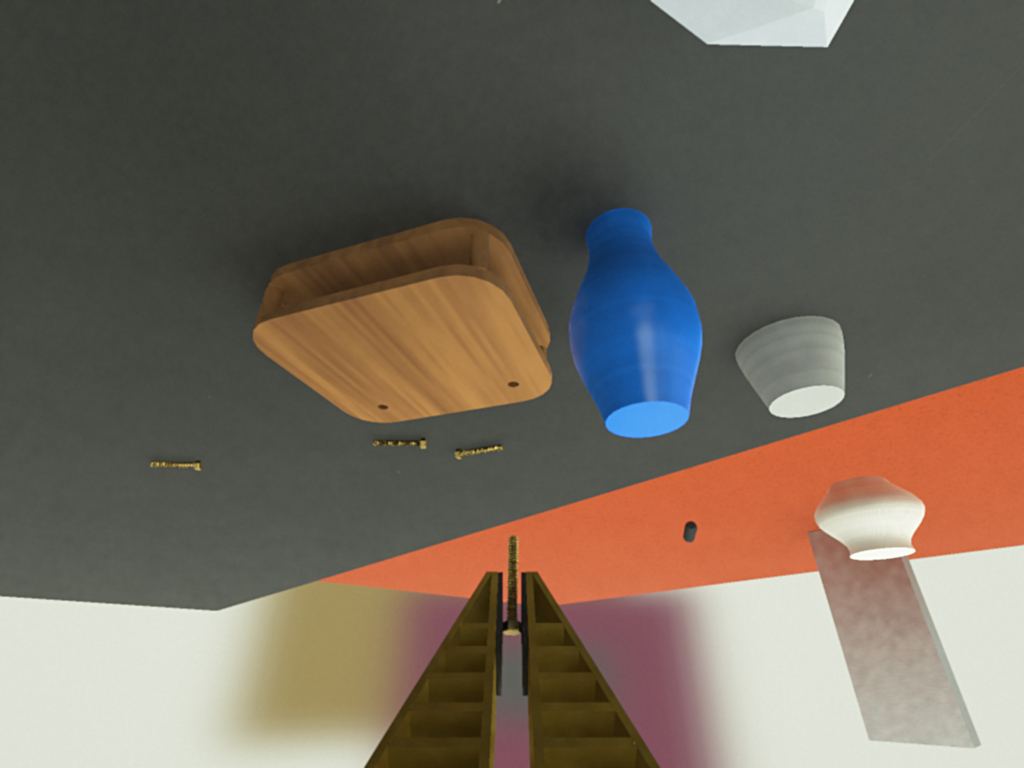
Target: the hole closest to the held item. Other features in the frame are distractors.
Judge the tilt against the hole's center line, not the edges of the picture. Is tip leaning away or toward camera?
away
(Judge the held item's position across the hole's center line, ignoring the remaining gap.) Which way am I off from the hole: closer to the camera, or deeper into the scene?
Deeper into the scene.
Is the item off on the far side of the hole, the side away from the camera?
Yes
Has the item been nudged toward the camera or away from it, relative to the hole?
Away from it
